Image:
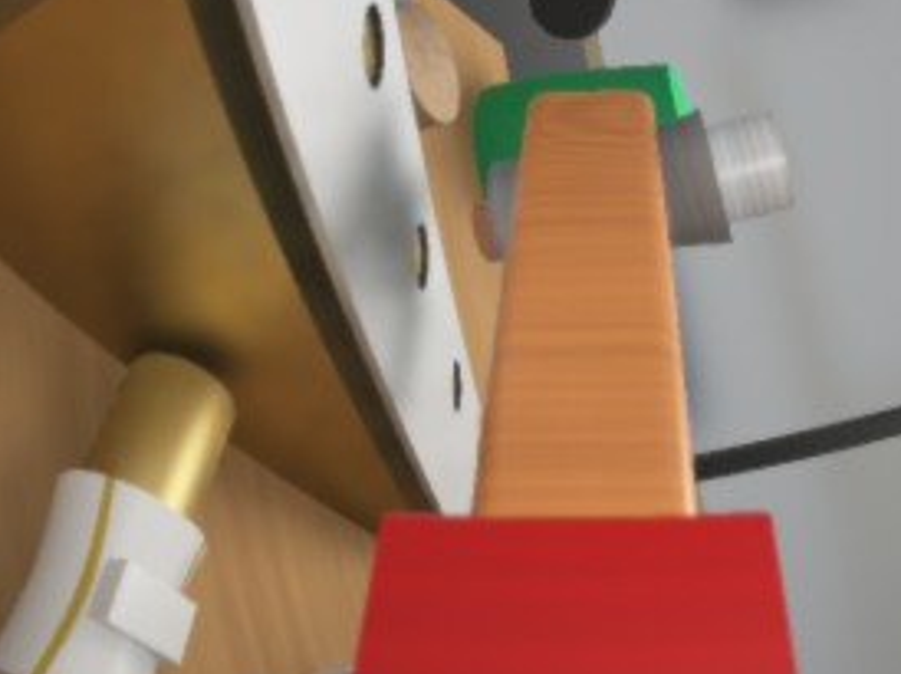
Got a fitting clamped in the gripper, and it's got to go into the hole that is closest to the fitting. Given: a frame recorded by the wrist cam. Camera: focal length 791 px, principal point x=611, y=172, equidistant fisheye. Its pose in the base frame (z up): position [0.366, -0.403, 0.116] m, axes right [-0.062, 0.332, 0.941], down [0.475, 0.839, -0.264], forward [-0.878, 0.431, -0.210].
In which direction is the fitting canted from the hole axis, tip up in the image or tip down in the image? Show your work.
Tip at x=483, y=233
50 mm back along its center line: x=722, y=174
If it were straight, that would be at x=725, y=229
The difference has a component of 52.6 px up in the image
At about 4.96 px/mm, that's 52.6 / 4.96 = 10.6 mm
Its rear end leans asin(10.6 / 50) = 12° that way, so its tip points down in the image
Answer: Down
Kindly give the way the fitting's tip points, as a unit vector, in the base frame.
[0.05, -0.05, -1.00]
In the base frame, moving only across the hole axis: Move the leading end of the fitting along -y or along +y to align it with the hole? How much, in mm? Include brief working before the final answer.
Move down in the image ≈ 4.7 mm, along [0.55, 0.80, -0.23]
Move farther from the camera ≈ 1.5 mm, along [-0.83, 0.49, -0.27]
y: 4.7 × 0.8 + 1.5 × 0.49 = 4.5 mm
Answer: +y, 4.5 mm
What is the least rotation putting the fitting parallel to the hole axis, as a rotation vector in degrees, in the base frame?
[-17, -3, -1]
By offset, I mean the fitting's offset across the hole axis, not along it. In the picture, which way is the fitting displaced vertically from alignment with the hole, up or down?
Up
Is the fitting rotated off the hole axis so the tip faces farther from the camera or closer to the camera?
Farther
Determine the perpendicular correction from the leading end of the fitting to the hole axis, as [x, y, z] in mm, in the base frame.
[1.4, 4.5, -1.5]
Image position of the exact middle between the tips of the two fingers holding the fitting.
x=593, y=193
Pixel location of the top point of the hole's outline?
x=422, y=221
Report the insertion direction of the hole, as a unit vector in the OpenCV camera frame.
[-1.00, 0.02, -0.04]
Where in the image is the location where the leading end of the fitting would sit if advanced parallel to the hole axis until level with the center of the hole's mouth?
x=420, y=234
